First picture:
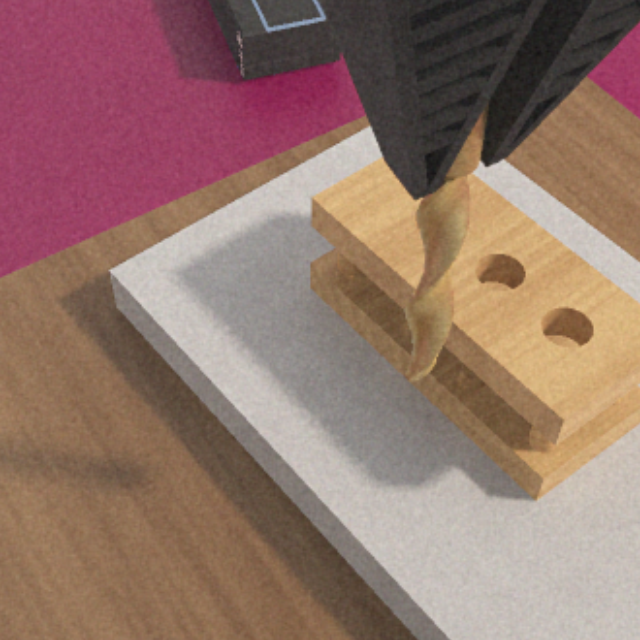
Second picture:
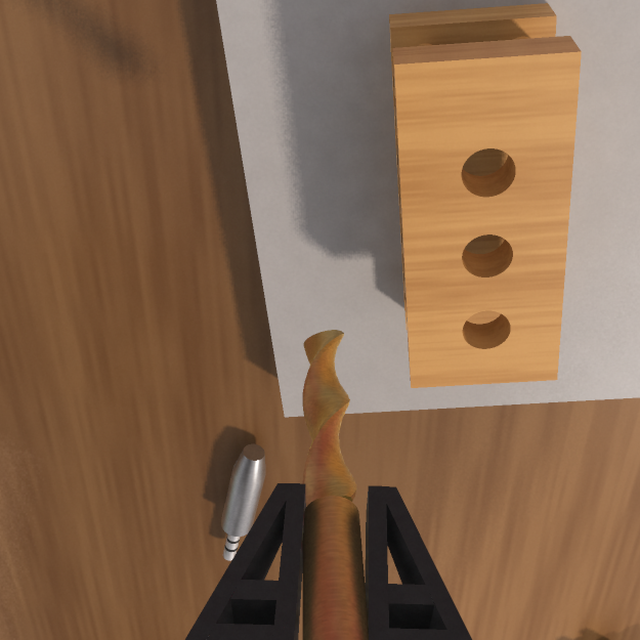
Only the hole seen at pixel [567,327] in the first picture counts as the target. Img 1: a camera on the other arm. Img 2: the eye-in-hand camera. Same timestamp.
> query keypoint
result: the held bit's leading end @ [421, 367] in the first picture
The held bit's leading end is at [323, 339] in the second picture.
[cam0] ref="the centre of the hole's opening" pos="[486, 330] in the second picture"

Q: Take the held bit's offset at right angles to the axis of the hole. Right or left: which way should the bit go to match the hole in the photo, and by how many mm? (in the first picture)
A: Right, 20.7 mm
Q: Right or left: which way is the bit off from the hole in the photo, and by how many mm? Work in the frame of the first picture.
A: Left, 20.7 mm
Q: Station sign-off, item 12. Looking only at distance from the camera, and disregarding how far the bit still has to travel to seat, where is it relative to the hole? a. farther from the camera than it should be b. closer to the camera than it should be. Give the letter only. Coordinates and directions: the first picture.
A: b
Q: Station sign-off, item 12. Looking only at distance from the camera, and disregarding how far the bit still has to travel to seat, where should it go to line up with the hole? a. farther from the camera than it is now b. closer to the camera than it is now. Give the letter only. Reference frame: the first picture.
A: a
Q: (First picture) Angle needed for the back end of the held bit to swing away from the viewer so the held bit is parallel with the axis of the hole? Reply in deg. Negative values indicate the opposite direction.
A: -5
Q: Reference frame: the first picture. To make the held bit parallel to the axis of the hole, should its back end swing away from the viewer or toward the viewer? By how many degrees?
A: 5 degrees toward
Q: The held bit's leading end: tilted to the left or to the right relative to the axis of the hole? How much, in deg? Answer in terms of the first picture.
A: 1 degree right
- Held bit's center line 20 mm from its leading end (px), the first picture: [434, 271]
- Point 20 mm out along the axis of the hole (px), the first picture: [593, 243]
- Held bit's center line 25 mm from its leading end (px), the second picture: [327, 440]
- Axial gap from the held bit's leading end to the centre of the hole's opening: 6.7 mm
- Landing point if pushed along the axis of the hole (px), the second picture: [325, 315]
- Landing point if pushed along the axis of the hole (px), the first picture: [417, 392]
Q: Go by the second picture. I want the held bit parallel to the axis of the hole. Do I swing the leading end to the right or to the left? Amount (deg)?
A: 4 degrees right
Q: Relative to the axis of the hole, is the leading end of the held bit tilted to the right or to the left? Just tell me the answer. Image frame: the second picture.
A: Left
